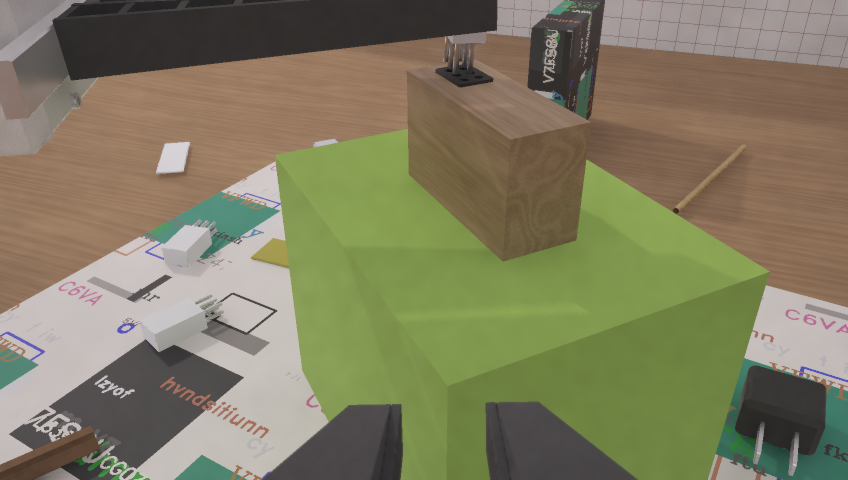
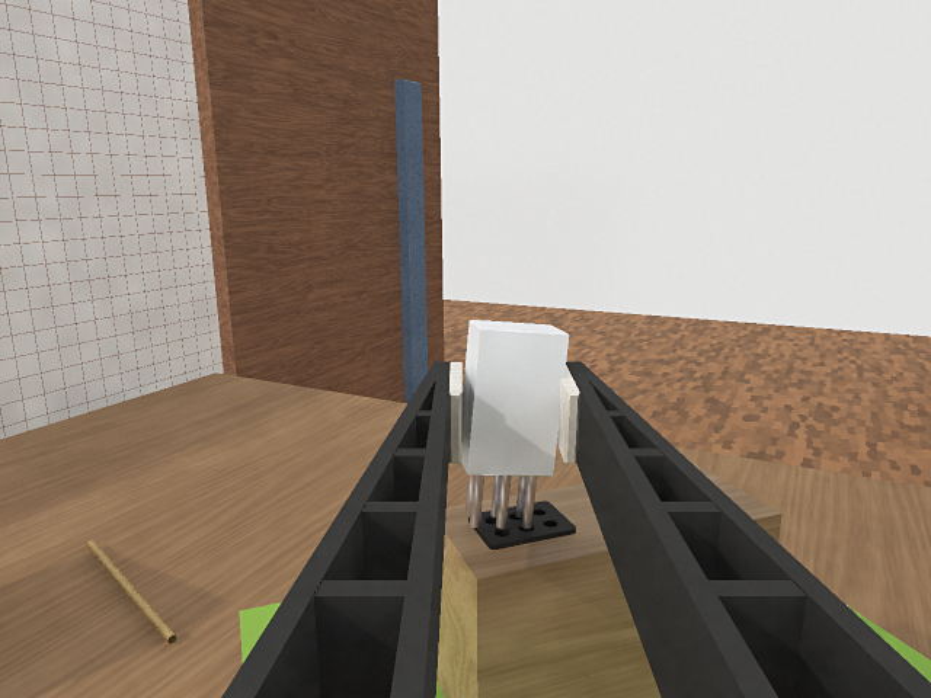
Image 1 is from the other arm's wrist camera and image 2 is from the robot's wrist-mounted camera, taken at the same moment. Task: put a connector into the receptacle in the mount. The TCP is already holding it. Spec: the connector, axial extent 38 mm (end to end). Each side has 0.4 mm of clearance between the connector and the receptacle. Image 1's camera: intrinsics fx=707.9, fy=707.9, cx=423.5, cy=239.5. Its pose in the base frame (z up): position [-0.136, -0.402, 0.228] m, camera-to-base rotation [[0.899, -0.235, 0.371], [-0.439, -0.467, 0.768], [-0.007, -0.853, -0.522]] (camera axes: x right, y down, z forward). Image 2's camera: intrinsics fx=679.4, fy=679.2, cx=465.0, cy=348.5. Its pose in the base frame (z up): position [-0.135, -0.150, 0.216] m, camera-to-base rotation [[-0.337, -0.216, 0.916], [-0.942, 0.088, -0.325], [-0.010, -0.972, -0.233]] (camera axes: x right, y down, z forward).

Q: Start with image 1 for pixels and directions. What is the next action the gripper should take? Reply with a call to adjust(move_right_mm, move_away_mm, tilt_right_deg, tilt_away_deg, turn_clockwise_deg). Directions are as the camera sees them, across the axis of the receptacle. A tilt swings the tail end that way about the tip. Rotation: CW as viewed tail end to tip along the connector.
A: adjust(2.1, -4.3, -5, 5, -10)
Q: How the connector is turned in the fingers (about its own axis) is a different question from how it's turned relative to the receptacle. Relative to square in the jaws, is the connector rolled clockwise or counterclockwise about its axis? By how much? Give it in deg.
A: Counterclockwise, 10°
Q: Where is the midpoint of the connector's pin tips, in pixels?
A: [457, 66]
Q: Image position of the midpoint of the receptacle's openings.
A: [463, 73]
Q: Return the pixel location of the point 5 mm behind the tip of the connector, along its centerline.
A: [459, 52]
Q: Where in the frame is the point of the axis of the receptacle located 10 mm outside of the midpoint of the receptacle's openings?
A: [464, 43]
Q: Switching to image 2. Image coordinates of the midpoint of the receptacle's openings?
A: [521, 521]
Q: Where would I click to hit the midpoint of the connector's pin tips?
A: [498, 520]
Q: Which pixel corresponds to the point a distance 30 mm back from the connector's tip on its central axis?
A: [513, 369]
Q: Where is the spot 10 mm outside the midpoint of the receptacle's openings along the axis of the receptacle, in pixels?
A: [521, 474]
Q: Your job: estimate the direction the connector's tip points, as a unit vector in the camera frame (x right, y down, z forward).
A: [-0.09, 0.98, 0.16]
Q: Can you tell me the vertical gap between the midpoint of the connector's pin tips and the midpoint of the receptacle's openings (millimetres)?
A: 1.0 mm
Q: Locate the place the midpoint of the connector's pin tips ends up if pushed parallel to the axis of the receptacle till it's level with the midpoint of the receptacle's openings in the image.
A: [498, 525]
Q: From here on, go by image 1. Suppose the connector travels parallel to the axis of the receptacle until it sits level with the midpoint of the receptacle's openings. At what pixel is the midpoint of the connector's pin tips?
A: [457, 69]
